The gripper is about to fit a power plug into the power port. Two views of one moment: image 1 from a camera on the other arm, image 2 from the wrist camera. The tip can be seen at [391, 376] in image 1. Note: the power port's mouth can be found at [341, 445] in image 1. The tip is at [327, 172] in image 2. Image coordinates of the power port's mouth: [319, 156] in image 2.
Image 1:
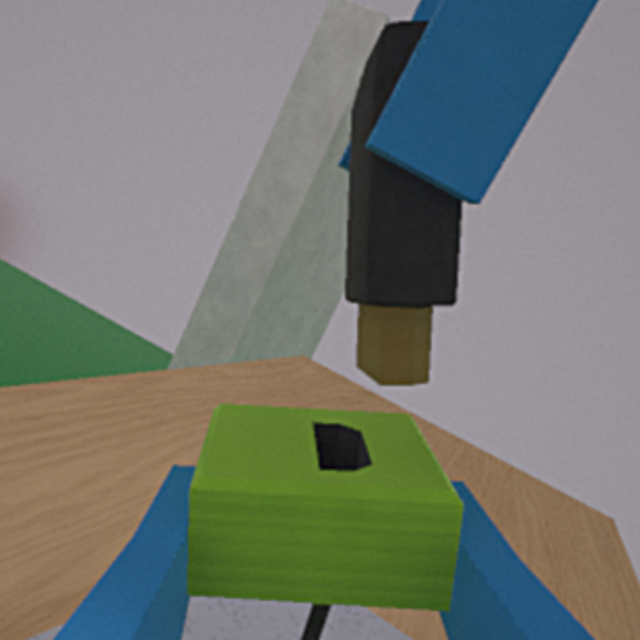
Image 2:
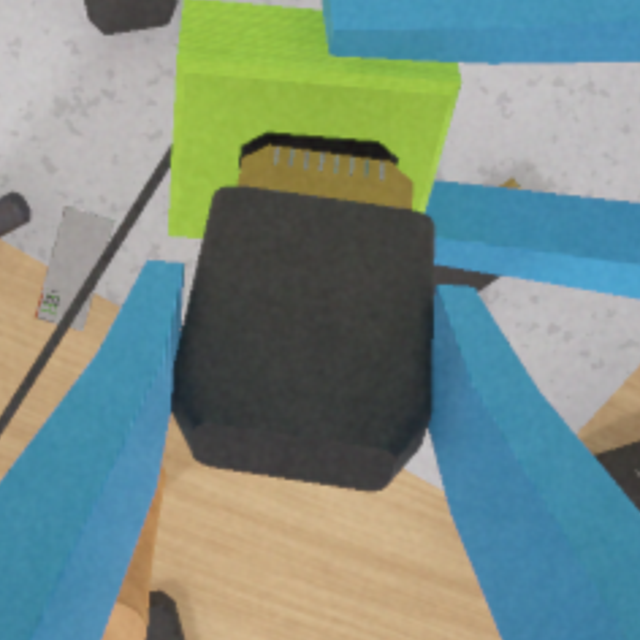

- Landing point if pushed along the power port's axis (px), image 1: [384, 447]
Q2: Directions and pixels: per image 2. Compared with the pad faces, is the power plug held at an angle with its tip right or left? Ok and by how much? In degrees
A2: Right, 4.5 deg
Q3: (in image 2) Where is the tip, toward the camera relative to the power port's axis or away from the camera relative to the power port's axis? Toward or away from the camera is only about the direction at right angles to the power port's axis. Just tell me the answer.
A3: Toward
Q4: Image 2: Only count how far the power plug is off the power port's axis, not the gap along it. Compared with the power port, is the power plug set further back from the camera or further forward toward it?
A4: Further forward
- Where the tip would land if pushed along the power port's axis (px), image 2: [324, 122]
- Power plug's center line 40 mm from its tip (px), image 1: [404, 91]
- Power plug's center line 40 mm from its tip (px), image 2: [297, 414]
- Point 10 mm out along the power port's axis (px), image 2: [321, 201]
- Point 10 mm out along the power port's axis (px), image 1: [346, 381]
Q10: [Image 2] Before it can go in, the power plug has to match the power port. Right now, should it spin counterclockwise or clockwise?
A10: clockwise
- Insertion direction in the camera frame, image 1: [-0.05, 0.96, 0.29]
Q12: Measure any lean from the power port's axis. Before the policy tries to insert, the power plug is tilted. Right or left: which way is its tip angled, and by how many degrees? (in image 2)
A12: Right, 6.7 degrees
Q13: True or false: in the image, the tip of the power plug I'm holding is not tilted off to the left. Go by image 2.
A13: True
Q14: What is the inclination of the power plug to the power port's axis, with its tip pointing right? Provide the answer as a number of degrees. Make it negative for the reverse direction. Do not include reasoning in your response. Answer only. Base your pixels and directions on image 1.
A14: 2.9
